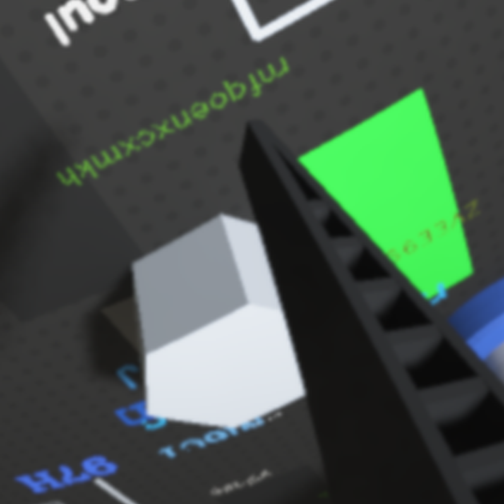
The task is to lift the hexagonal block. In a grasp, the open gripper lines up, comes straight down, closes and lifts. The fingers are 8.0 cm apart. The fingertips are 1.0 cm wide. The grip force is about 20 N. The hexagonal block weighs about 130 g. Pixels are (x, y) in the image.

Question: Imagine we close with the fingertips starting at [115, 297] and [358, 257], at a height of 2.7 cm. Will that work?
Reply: No.
